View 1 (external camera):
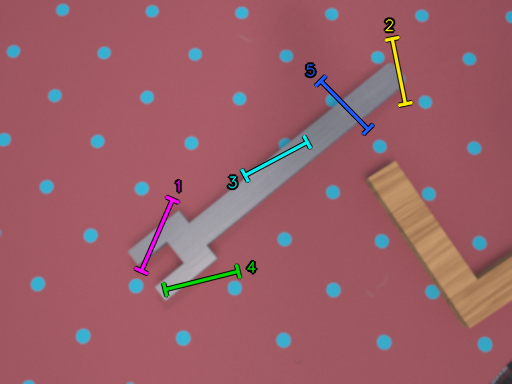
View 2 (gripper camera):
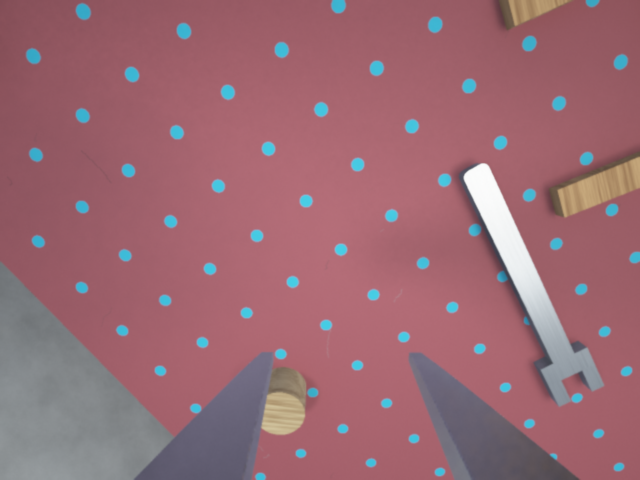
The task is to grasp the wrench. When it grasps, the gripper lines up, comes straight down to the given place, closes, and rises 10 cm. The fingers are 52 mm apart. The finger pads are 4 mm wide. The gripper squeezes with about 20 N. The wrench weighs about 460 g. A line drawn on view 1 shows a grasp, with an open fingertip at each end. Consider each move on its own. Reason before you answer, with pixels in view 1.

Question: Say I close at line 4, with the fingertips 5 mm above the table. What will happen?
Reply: Open fingertips: (165, 289) and (238, 271)
Way in: a finger hits the wrench at (158, 289).
Answer: A finger hits the wrench on the way in.

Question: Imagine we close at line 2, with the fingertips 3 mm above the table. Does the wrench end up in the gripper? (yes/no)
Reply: Open fingertips: (392, 38) and (405, 103)
Way in: clear.
The fingers overlap it by 9 mm from their tips.
They only catch its edge, so the first finger pushes it aside.
Answer: no
